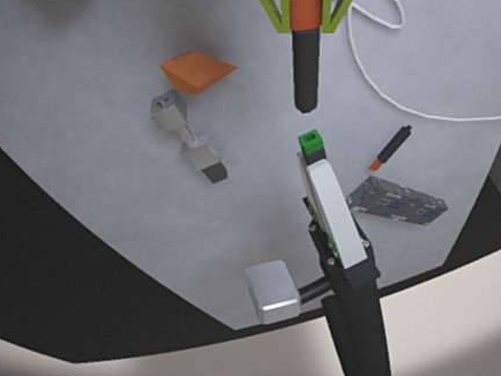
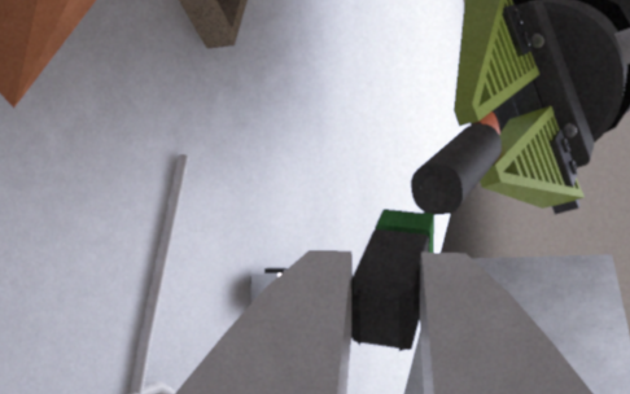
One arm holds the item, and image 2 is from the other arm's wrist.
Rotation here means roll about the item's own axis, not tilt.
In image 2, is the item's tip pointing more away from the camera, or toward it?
Toward
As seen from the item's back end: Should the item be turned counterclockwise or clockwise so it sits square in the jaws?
Clockwise
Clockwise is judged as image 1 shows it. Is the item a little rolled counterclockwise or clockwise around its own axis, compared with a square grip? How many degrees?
Counterclockwise, 14°
